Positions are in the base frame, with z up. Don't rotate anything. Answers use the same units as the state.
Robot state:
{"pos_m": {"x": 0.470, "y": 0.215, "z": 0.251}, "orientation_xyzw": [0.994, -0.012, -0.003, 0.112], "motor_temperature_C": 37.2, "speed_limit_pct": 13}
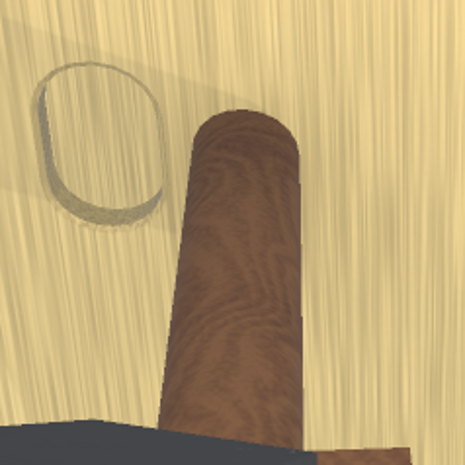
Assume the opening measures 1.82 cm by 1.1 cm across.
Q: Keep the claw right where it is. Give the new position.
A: {"x": 0.470, "y": 0.215, "z": 0.251}
